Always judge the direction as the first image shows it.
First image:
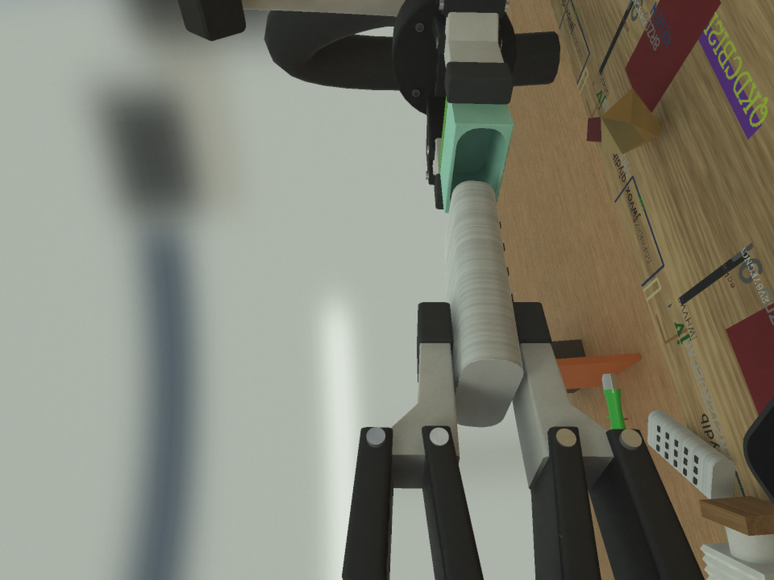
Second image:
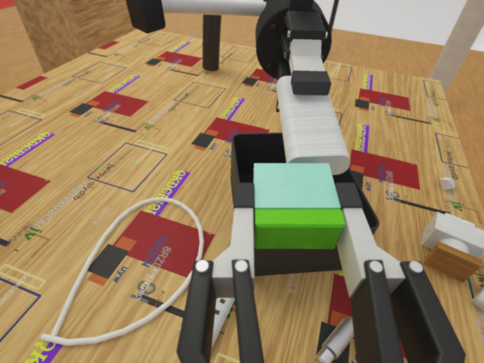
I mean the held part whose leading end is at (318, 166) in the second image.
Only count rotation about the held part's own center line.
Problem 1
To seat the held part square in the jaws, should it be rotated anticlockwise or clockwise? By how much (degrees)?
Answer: Anticlockwise, 5 deg

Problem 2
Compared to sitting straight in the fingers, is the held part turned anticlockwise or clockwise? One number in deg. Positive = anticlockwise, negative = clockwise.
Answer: -5
